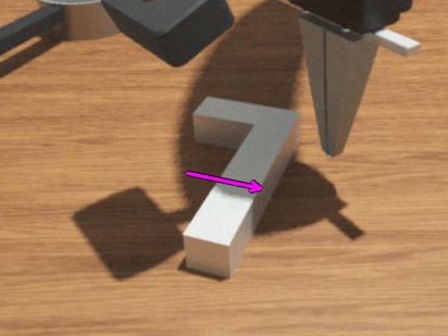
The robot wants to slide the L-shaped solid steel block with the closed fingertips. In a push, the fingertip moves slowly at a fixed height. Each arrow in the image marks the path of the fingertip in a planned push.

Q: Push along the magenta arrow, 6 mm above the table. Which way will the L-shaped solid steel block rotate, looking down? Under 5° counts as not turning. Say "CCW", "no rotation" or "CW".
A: CCW
